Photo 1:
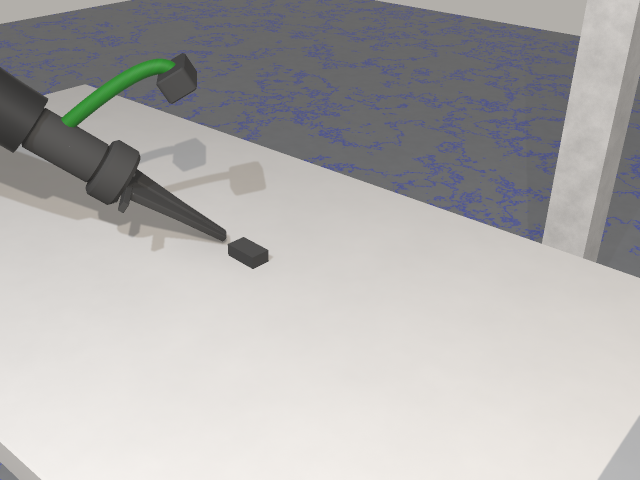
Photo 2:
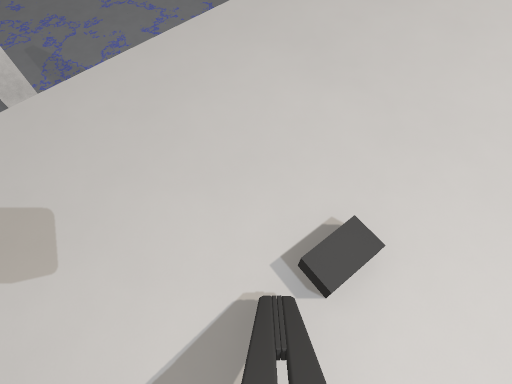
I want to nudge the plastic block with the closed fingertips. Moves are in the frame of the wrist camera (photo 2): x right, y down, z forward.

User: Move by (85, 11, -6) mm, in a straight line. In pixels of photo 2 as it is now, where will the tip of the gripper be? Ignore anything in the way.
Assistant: (468, 328)

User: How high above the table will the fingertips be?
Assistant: 8 mm

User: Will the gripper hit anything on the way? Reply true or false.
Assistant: false
